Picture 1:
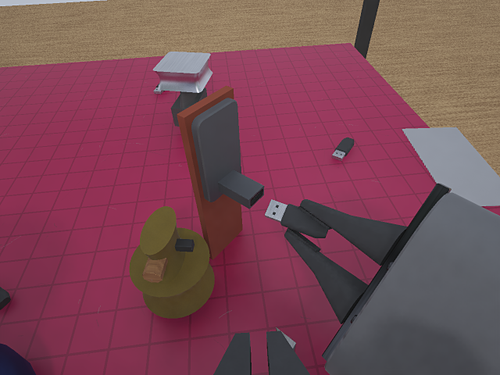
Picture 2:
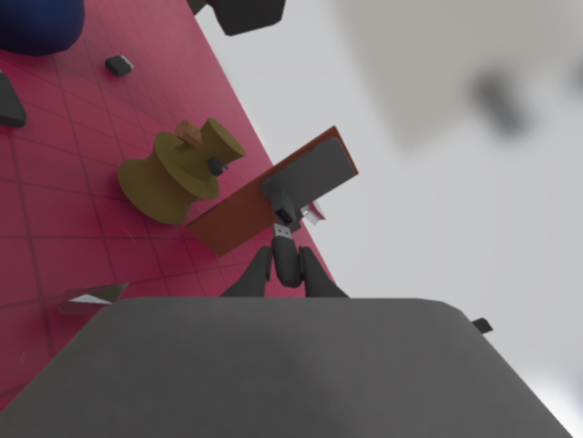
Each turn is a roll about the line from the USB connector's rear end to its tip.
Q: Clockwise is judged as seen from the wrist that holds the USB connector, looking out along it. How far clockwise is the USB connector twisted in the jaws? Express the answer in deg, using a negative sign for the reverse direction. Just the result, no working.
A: 33
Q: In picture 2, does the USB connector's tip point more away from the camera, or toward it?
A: Away
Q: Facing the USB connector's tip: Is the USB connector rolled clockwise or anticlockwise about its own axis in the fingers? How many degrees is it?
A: Anticlockwise, 33°
